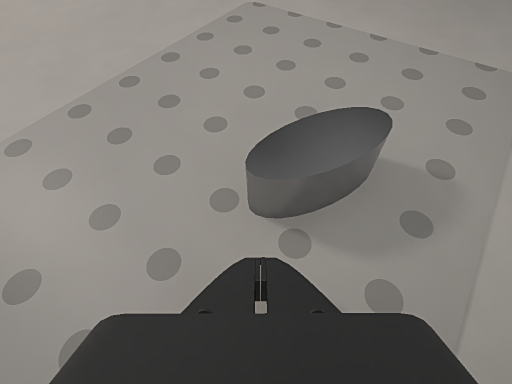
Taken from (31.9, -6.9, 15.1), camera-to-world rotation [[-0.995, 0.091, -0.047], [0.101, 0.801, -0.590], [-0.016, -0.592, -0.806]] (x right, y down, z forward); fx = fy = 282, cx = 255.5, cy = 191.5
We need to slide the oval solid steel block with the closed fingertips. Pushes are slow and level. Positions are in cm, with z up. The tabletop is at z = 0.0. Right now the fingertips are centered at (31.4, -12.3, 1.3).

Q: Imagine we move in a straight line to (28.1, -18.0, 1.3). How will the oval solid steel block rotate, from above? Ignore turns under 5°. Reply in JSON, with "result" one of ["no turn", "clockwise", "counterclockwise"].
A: {"result": "clockwise"}
